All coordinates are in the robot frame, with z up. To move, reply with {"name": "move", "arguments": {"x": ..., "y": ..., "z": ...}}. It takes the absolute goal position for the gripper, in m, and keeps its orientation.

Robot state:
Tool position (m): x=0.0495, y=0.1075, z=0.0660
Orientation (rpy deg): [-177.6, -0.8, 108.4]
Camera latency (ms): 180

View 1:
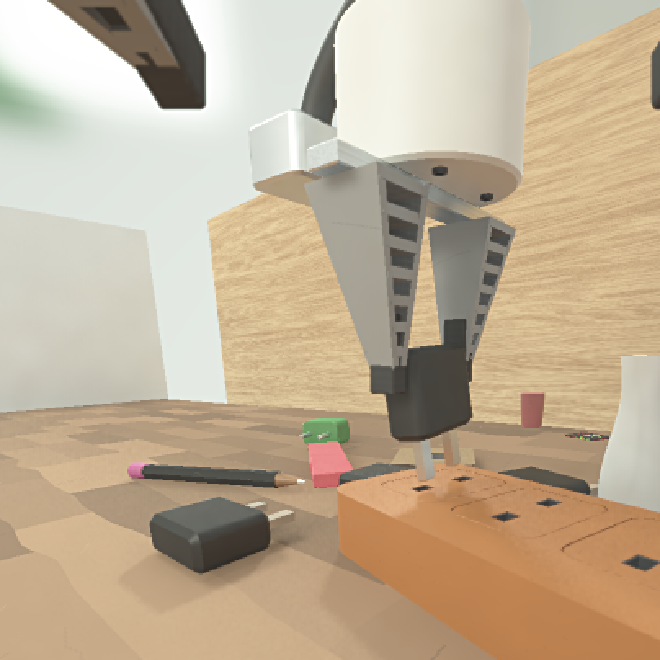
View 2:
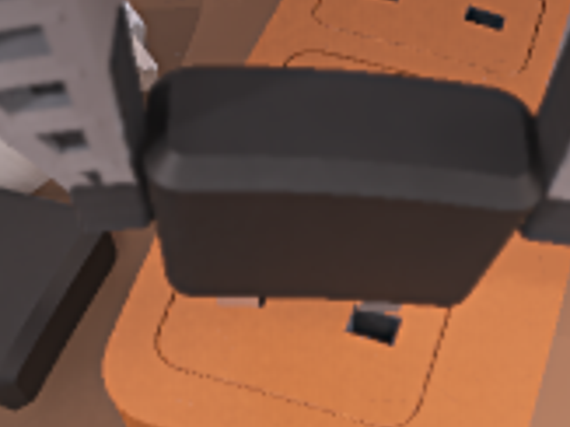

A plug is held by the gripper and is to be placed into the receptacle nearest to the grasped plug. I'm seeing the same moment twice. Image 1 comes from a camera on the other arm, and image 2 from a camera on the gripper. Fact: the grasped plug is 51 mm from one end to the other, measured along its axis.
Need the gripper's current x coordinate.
0.0495
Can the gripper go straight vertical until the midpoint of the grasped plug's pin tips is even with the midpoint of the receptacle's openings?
{"name": "move", "arguments": {"x": 0.0495, "y": 0.1075, "z": 0.0613}}
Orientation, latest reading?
[-177.6, -0.8, 108.4]
